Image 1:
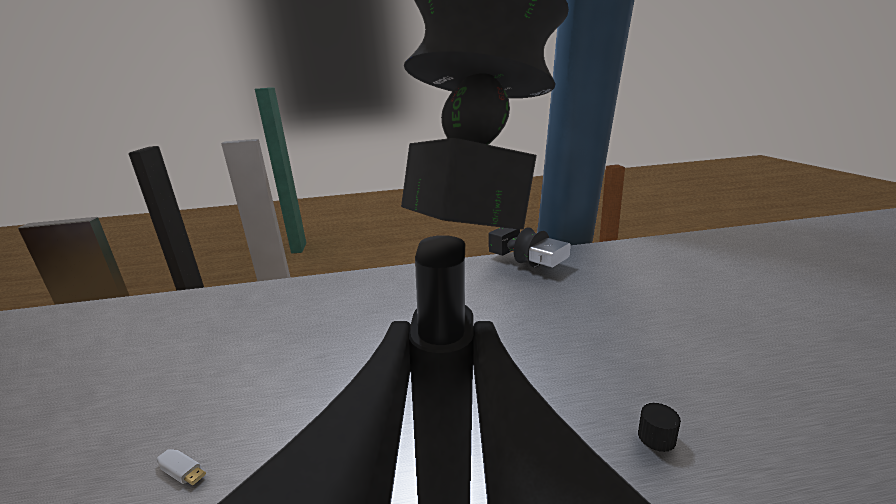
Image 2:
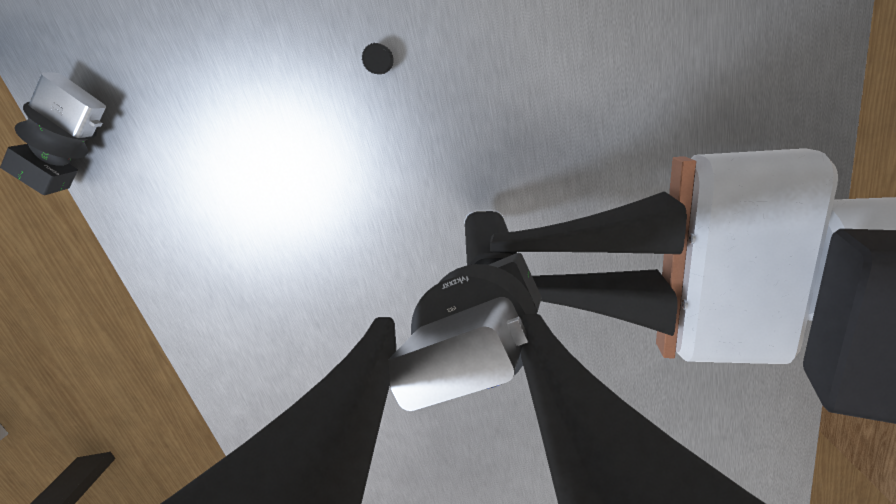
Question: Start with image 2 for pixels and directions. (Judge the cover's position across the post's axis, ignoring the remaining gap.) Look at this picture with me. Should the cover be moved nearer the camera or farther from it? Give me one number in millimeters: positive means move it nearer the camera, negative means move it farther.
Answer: -5 mm
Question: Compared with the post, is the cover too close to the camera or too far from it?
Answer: Too close
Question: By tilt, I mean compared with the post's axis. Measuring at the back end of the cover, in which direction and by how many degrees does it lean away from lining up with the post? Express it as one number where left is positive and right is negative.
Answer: +13.3°
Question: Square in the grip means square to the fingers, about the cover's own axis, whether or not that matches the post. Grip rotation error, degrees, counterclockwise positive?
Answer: +24.4°
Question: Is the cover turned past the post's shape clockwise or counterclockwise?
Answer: counterclockwise
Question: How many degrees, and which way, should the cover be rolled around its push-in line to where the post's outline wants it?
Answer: 25.5° clockwise.
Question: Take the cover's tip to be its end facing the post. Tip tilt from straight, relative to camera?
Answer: 11.3° away from the camera.
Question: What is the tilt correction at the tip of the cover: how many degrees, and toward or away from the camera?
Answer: 11.3° toward the camera
